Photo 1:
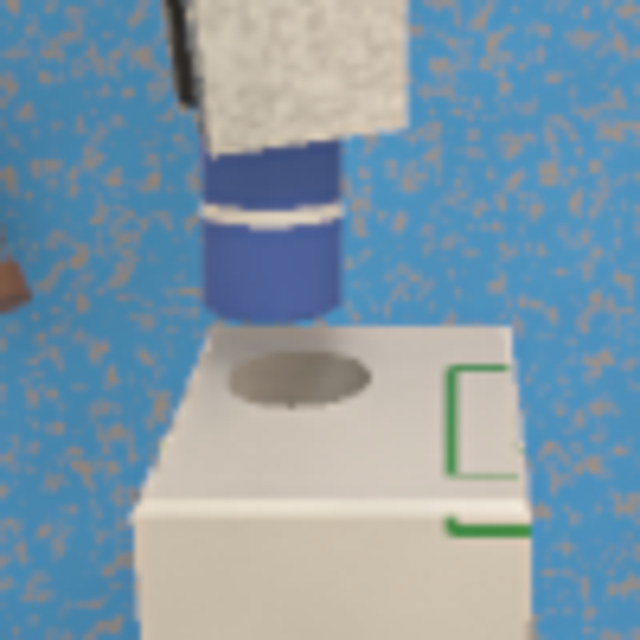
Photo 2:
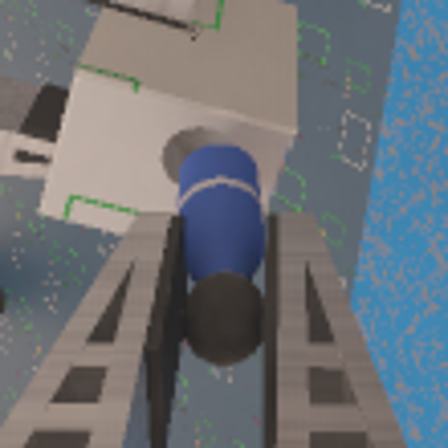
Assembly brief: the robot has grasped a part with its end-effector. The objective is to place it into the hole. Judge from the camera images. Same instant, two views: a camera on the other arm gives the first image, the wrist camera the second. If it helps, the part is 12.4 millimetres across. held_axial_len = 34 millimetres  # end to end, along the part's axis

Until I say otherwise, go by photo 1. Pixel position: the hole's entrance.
[299, 377]
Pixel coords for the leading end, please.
[273, 306]
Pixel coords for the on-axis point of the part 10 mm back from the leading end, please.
[272, 195]
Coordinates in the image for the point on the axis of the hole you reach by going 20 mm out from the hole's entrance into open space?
[292, 157]
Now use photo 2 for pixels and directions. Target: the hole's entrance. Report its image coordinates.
[200, 160]
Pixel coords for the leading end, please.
[218, 174]
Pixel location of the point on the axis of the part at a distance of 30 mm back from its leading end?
[225, 329]
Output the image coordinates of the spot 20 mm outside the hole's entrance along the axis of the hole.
[187, 245]
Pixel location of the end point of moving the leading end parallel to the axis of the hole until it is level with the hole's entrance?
[220, 152]
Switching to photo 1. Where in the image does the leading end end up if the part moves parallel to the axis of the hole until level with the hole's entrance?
[275, 365]
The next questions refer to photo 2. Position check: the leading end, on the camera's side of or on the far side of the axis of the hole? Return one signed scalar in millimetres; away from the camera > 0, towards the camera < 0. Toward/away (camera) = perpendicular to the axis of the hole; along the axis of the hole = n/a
-1.9
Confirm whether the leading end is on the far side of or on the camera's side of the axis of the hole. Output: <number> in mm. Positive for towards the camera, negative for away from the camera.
1.9
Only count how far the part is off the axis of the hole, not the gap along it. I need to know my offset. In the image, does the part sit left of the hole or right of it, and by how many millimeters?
Right of it, 3.1 mm
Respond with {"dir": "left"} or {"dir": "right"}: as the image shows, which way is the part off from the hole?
{"dir": "right"}
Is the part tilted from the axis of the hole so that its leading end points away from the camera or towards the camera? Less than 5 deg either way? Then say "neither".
neither
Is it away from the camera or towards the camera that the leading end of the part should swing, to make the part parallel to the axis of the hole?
away
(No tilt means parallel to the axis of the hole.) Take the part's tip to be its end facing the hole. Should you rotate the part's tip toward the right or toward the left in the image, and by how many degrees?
Toward the right, 6°
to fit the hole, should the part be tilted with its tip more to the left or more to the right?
right
